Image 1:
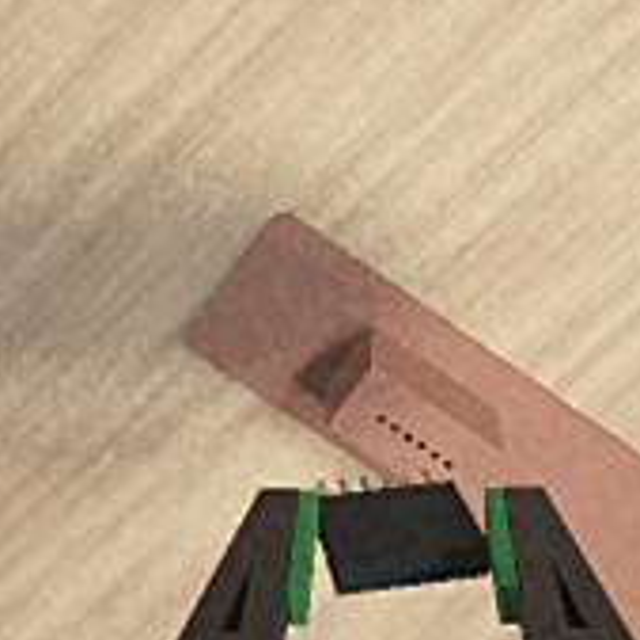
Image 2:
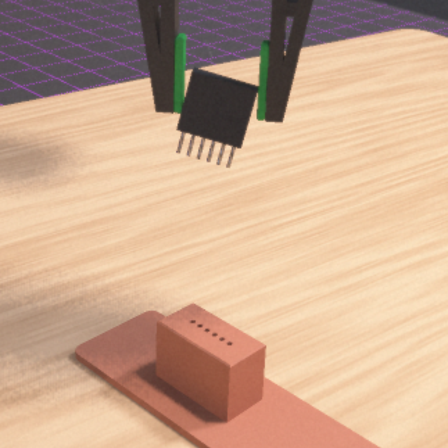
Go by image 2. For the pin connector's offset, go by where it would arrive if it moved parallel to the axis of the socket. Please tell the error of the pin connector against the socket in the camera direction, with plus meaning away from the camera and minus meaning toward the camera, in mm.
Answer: +16.1 mm
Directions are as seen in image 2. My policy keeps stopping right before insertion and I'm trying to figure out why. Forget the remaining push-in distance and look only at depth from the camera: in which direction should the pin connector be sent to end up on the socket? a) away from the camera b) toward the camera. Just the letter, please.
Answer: b
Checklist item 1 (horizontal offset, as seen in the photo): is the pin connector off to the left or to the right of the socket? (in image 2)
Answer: Left
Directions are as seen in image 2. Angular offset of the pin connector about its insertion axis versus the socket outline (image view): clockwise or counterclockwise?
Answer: counterclockwise
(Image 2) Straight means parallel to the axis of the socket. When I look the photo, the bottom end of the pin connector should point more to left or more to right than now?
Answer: right
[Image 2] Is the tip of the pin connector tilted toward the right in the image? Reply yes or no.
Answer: no
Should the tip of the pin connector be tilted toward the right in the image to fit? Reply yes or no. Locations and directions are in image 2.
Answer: yes
